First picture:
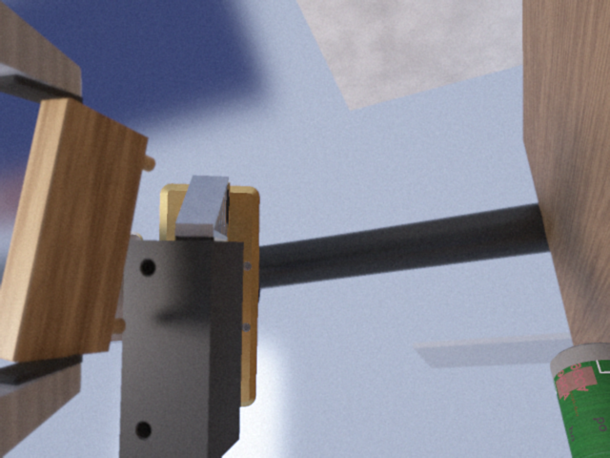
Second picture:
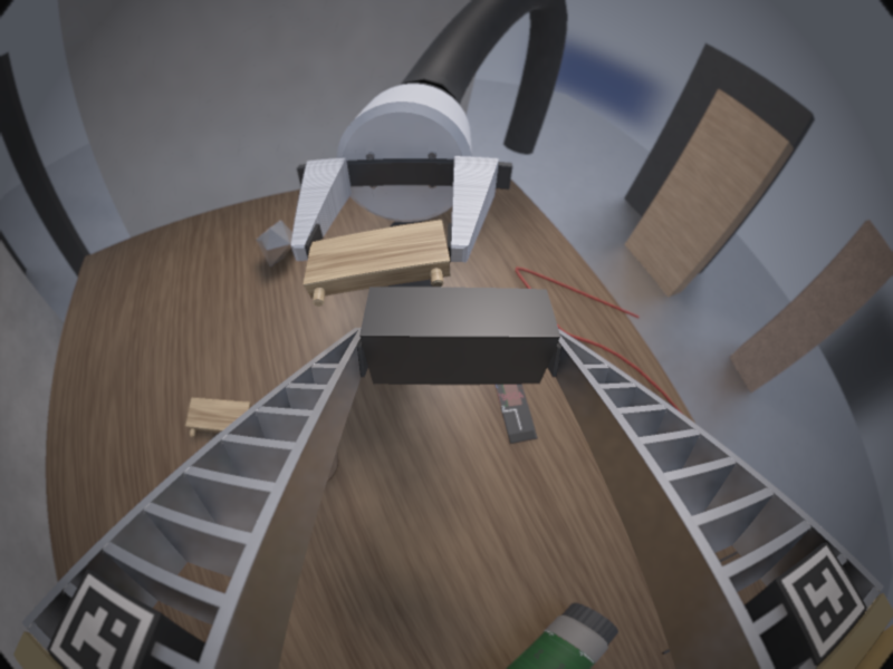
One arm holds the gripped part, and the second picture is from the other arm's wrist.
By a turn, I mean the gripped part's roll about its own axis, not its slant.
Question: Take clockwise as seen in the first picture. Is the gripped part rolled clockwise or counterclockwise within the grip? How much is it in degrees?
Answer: 5° clockwise
